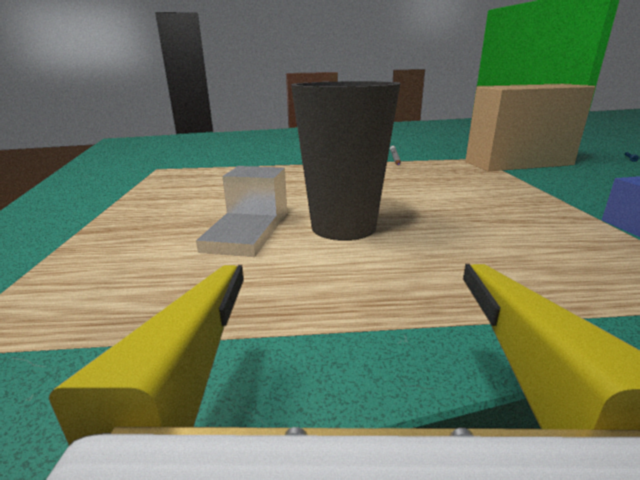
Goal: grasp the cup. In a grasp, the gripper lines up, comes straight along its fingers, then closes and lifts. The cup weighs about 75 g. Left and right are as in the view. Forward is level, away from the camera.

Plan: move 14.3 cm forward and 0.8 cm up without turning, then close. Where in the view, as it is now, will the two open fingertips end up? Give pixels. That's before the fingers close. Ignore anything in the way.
(276, 167) and (398, 166)

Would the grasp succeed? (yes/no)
yes

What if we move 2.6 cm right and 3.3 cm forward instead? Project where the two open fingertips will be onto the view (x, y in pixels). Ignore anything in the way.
(306, 238) and (492, 237)

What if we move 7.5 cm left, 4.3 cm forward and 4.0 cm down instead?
(133, 297) and (293, 297)

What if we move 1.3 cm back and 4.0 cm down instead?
(247, 365) and (460, 366)

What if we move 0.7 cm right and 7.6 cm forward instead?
(278, 208) and (432, 207)
